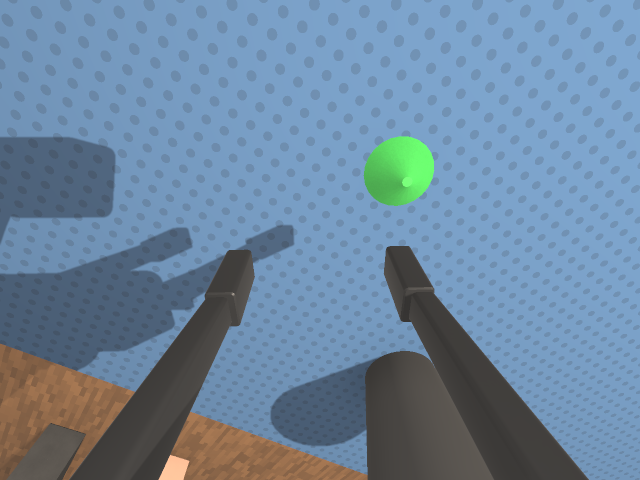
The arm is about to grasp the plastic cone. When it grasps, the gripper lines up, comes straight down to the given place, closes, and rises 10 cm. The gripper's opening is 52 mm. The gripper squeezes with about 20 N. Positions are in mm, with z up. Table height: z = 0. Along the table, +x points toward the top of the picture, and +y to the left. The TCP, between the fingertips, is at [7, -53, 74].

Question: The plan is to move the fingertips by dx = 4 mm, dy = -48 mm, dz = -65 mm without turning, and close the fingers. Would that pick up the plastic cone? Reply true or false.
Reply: false

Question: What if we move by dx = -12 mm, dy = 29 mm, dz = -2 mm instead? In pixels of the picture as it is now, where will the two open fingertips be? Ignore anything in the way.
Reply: [188, 286] and [312, 283]

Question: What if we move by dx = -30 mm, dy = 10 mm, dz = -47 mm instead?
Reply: [254, 266] and [345, 263]

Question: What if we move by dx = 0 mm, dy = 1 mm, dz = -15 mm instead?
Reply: [258, 246] and [376, 243]

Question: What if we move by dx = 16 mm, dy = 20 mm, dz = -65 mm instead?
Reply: [234, 178] and [328, 176]

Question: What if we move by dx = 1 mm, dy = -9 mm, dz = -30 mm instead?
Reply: [283, 230] and [390, 227]

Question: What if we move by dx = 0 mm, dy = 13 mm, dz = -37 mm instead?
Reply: [241, 225] and [344, 222]

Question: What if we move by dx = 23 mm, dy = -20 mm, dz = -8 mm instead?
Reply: [302, 202] and [437, 198]

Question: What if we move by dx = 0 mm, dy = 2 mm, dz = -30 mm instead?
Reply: [259, 231] and [366, 228]
